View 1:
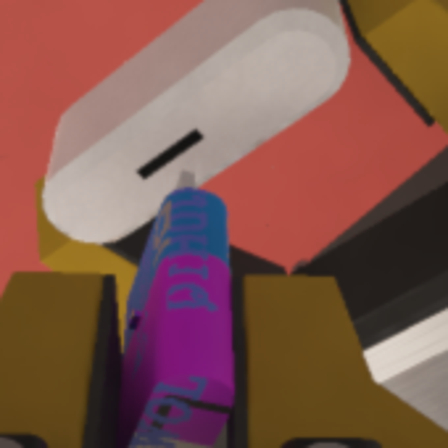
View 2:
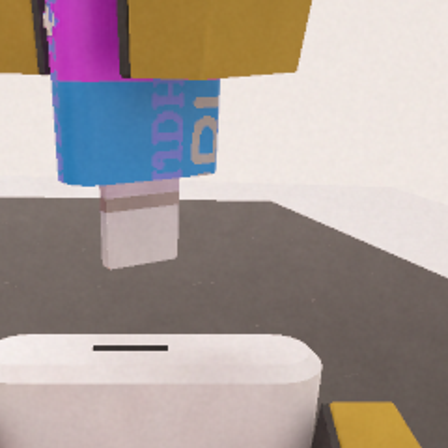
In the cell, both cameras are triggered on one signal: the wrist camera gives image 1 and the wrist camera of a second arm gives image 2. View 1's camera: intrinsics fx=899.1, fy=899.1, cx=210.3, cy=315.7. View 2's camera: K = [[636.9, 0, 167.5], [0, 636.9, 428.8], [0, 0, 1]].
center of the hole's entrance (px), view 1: [169, 154]
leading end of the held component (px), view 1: [176, 203]
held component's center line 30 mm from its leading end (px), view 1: [170, 429]
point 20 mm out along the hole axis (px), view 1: [163, 272]
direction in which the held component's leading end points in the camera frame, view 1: [-0.01, -0.69, 0.72]
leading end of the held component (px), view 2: [140, 262]
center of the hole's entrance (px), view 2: [130, 347]
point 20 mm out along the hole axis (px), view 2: [124, 170]
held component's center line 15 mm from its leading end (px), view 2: [139, 113]
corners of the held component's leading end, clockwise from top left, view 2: [104, 266], [169, 255], [175, 258], [110, 269]
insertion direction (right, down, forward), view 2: [0.00, 0.85, 0.52]
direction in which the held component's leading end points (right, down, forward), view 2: [-0.01, 0.86, 0.52]
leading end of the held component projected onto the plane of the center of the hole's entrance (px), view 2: [142, 347]
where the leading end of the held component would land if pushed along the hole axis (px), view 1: [178, 147]
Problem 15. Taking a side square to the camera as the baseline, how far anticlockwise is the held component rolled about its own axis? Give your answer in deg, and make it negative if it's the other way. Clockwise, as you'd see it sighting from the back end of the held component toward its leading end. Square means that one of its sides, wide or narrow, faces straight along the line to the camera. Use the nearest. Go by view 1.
-15.4
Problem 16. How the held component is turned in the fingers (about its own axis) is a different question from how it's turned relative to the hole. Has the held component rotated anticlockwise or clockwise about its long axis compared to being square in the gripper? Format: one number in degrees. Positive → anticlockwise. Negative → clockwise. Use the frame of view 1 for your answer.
-17.0
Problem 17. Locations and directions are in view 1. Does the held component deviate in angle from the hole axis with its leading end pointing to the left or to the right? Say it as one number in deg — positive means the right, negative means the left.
-0.4
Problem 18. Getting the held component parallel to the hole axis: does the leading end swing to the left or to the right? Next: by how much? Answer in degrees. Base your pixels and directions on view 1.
right, 0.4 degrees
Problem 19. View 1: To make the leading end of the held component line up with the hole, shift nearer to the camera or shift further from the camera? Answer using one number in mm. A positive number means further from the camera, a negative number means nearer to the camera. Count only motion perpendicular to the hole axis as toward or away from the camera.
+1
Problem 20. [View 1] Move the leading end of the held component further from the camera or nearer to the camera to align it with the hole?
further
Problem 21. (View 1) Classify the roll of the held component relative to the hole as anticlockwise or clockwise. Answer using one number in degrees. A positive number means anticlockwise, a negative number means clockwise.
+32.5
